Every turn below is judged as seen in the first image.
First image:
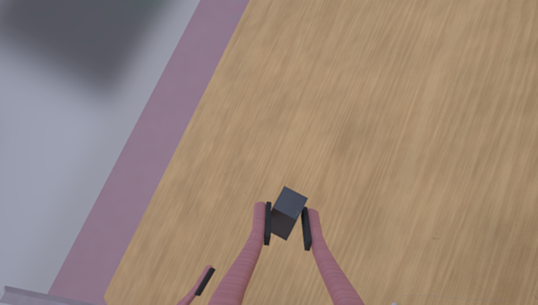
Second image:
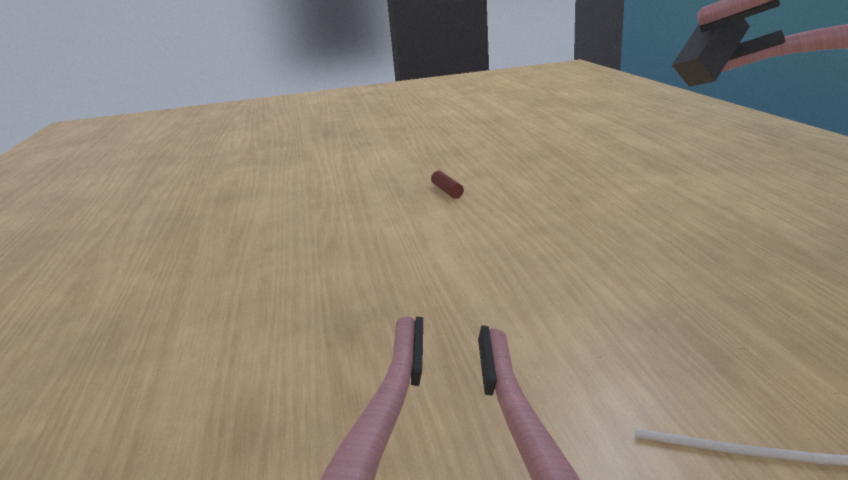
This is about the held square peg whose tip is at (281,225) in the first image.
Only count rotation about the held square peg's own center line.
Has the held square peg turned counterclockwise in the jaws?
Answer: No
